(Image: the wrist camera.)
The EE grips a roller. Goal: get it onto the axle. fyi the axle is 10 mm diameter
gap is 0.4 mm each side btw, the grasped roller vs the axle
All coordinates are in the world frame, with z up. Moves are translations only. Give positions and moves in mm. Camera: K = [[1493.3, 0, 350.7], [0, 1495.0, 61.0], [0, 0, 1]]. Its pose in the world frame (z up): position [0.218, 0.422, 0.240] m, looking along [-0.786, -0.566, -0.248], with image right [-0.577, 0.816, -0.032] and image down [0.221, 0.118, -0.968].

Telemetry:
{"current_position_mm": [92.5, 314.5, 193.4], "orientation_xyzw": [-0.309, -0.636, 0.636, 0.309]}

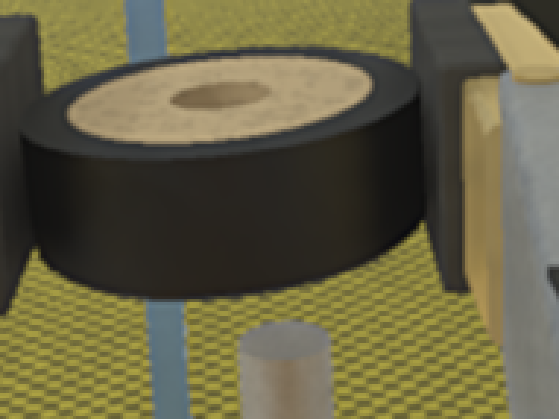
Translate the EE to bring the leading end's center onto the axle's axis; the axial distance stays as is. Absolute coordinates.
[91.6, 319.9, 193.4]
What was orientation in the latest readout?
[-0.309, -0.636, 0.636, 0.309]
